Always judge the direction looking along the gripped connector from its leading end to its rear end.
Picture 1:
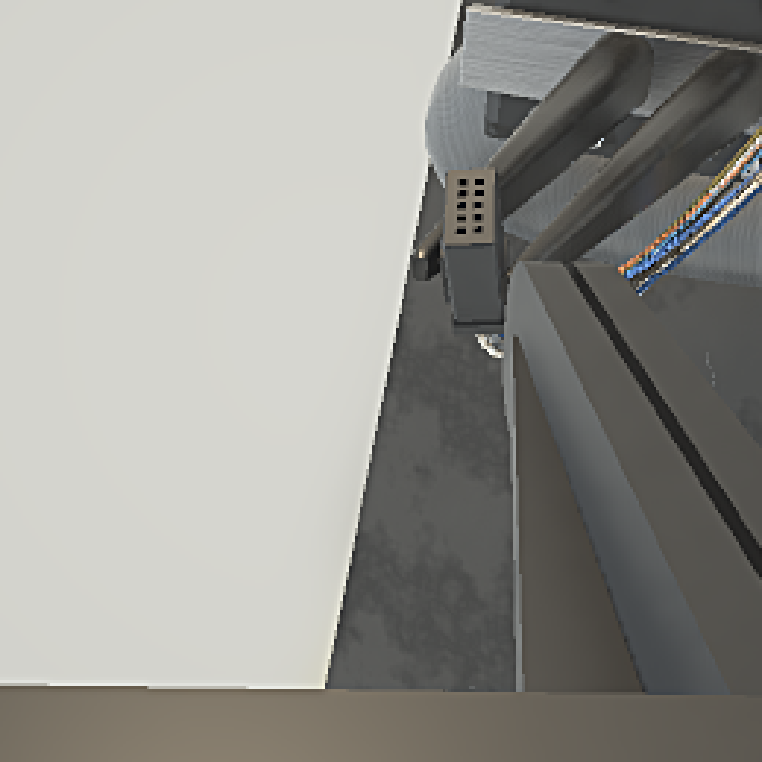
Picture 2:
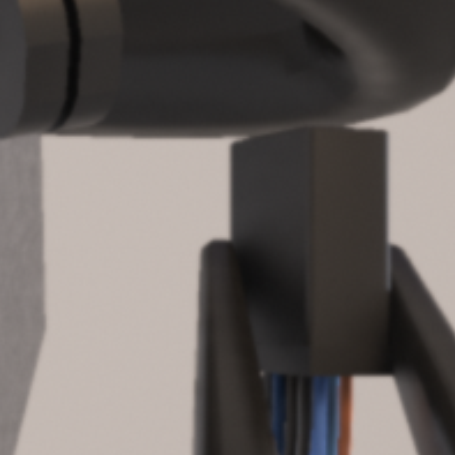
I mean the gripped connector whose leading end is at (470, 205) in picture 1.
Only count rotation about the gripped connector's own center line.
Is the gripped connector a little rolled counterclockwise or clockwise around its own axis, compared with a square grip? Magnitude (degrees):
19° counterclockwise
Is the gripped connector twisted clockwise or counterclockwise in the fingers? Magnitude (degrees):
19° counterclockwise
